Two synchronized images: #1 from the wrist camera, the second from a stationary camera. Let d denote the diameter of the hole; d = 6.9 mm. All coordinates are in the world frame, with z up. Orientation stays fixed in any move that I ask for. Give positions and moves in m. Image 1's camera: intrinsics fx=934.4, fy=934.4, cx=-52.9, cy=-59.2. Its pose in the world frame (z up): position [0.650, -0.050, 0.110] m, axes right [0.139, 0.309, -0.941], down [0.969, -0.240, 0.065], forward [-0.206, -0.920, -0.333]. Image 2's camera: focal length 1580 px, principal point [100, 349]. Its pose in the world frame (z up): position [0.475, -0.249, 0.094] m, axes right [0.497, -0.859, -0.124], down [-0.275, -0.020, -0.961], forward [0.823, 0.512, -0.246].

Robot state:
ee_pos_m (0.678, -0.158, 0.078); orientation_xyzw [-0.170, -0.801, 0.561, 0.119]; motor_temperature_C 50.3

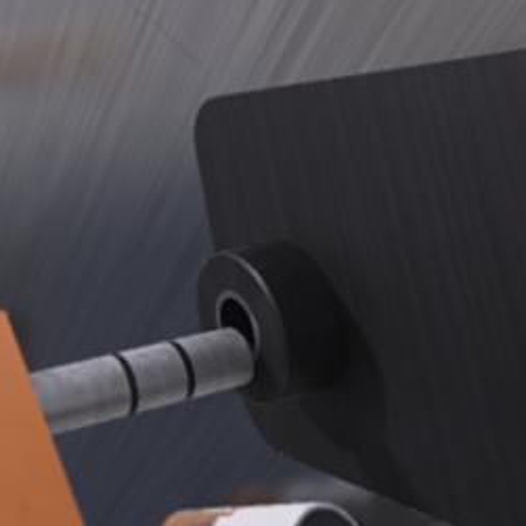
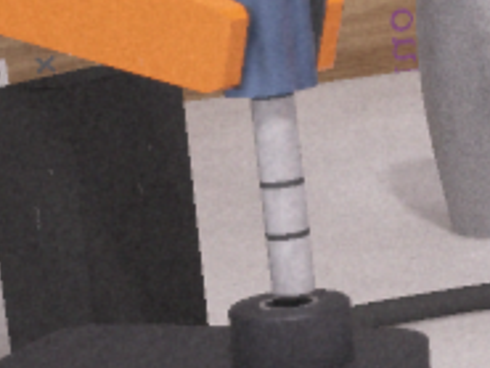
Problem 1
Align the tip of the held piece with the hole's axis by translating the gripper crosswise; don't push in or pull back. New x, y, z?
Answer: (0.675, -0.158, 0.078)
